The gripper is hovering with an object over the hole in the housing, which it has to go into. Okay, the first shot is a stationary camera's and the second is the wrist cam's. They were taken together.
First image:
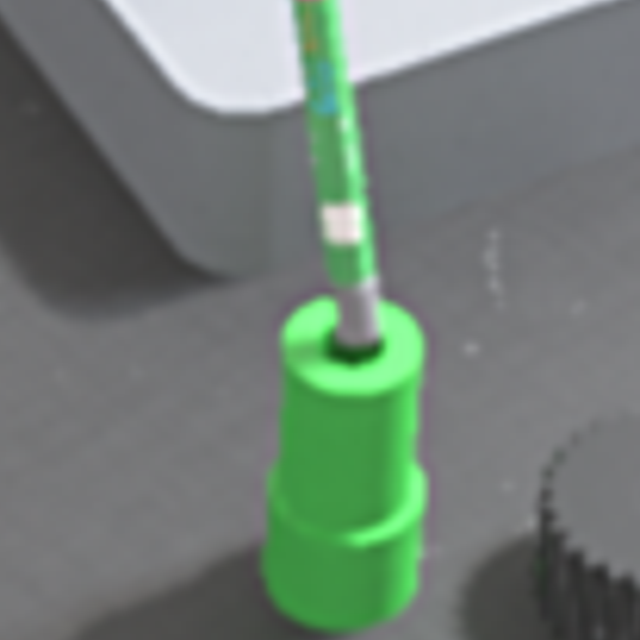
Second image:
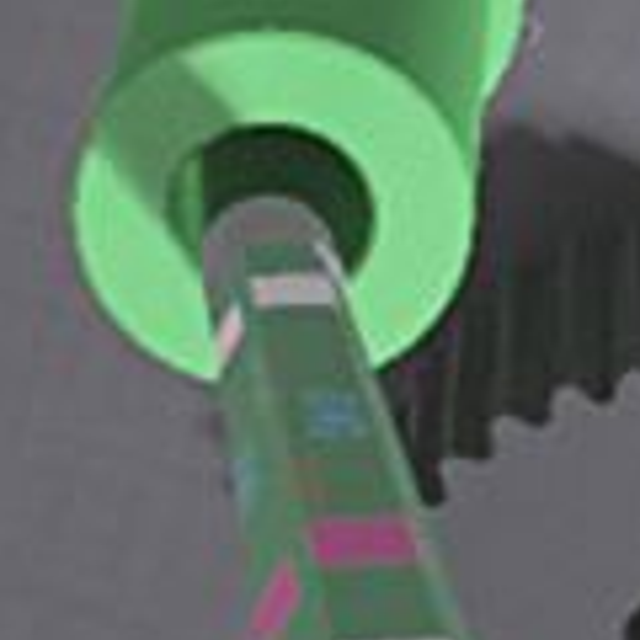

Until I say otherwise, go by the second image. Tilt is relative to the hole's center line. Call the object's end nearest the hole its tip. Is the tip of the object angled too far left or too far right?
Too far left

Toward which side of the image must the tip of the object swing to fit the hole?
Right

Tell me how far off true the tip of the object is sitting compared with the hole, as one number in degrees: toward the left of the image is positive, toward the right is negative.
6°

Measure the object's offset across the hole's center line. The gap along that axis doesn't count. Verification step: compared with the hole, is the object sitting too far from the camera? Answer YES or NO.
YES

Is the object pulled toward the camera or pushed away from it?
pushed

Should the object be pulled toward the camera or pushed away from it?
pulled

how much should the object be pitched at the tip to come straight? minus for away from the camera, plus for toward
+16°

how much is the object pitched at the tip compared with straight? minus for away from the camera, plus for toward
-16°
